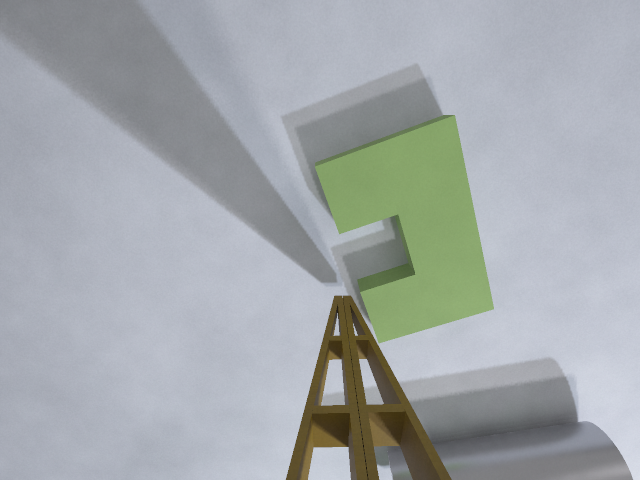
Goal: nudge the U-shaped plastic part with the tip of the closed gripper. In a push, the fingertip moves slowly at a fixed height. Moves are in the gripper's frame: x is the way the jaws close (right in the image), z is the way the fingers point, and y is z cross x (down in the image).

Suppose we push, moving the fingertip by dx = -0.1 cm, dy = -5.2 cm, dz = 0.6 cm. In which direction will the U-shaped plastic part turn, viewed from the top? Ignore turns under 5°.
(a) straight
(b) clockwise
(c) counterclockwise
b
